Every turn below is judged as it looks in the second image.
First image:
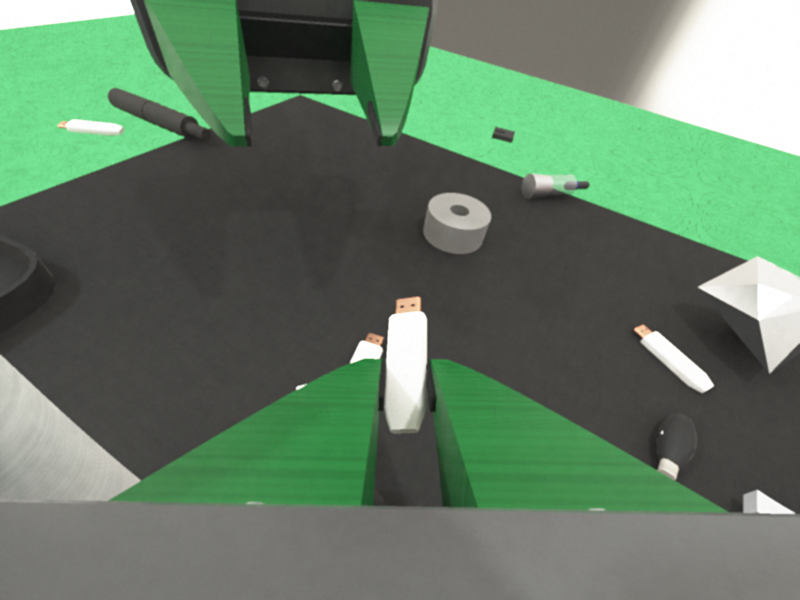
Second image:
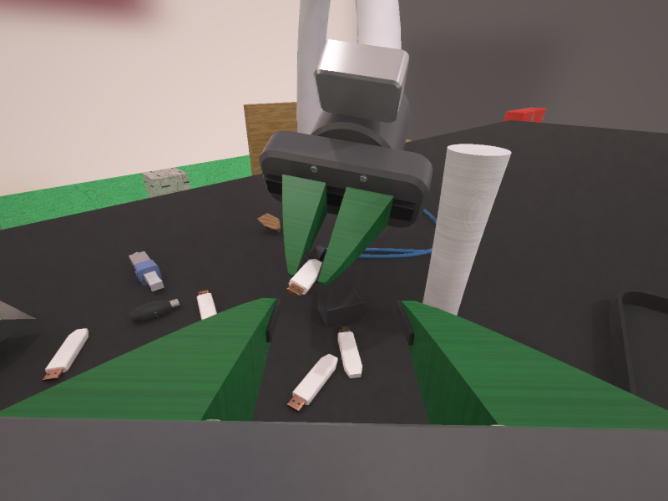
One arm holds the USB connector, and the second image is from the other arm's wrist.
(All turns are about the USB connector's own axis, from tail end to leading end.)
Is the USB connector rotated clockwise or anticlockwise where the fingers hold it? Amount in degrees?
Clockwise, 17.1°

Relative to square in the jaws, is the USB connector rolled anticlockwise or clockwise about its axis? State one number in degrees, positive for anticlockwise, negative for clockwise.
-17.1
